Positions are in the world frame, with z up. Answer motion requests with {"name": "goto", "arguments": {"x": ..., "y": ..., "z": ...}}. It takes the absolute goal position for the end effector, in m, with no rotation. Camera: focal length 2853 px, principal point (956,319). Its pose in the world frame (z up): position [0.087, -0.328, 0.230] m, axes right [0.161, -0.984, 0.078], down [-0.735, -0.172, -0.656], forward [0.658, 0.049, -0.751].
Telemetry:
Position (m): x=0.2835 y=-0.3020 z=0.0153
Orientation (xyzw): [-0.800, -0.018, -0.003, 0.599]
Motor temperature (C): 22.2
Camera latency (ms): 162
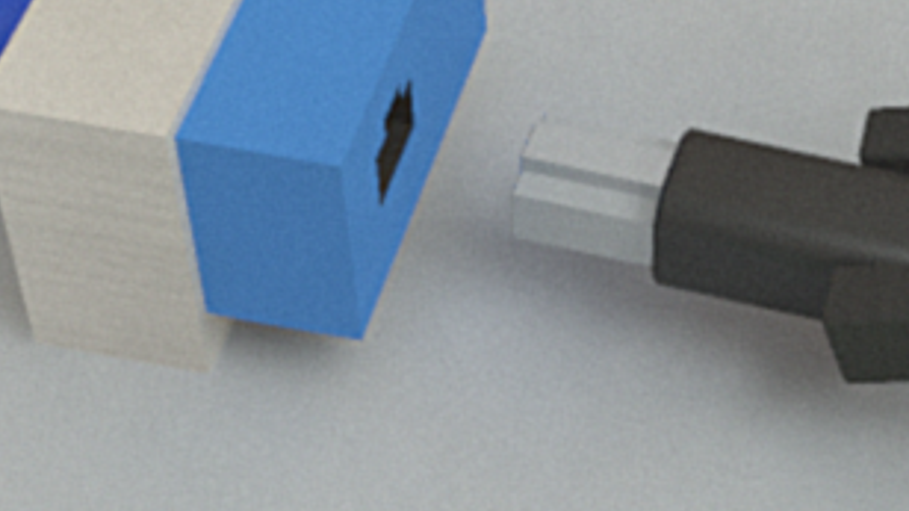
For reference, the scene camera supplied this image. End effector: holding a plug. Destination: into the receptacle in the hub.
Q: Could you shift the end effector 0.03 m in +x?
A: {"name": "goto", "arguments": {"x": 0.3135, "y": -0.3020, "z": 0.0153}}
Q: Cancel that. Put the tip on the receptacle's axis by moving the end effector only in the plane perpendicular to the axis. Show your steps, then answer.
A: Now at x=0.2835 y=-0.3020 z=0.0153
Move by x=-0.0042 y=0.0000 z=0.0059
x: 0.2835 - 0.0042 = 0.2793
y: -0.3020 + 0.0000 = -0.3020
z: 0.0153 + 0.0059 = 0.0212
=> {"name": "goto", "arguments": {"x": 0.2793, "y": -0.3020, "z": 0.0212}}
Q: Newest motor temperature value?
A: 22.2 C
